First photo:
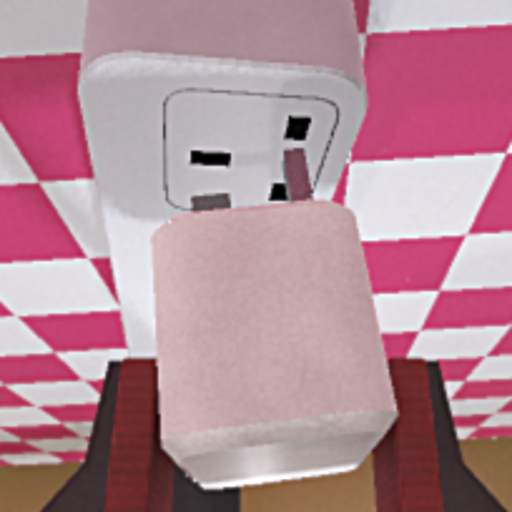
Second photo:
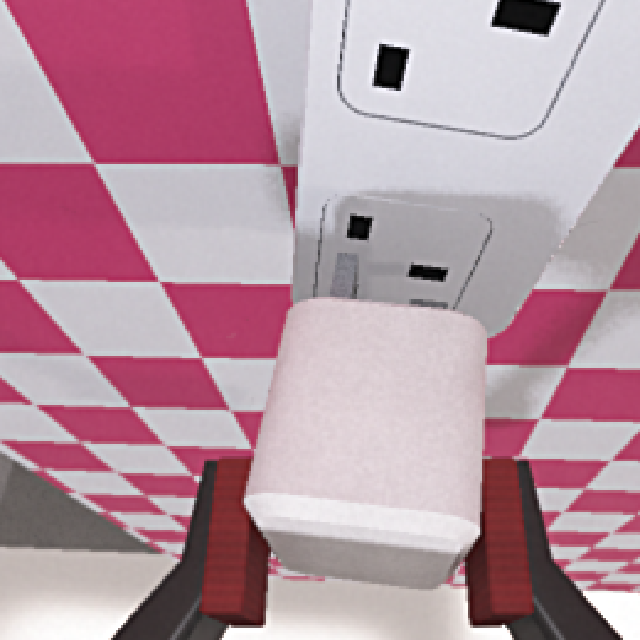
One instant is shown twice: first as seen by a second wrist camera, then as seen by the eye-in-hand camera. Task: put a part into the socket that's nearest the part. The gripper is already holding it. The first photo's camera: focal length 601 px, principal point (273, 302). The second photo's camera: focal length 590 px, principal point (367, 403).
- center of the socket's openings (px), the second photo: (394, 268)
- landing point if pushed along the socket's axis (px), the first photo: (245, 160)
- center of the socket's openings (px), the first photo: (245, 160)
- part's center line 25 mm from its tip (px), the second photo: (380, 402)

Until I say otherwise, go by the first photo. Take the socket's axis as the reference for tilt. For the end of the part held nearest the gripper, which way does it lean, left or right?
right

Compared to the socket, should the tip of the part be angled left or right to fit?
Right.
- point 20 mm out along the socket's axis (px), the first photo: (248, 239)
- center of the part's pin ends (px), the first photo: (246, 194)
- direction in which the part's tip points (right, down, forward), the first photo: [-0.13, -0.91, 0.40]

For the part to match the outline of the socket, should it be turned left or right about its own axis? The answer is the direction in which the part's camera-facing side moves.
right
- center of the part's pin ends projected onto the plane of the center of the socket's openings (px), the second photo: (394, 268)
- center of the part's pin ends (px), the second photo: (393, 301)
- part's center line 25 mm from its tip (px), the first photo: (260, 302)
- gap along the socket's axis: 8.9 mm

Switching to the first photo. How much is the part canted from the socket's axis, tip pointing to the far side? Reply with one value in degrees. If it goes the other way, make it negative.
-1
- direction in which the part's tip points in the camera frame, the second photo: [0.13, -0.88, 0.46]
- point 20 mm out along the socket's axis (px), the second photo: (391, 344)
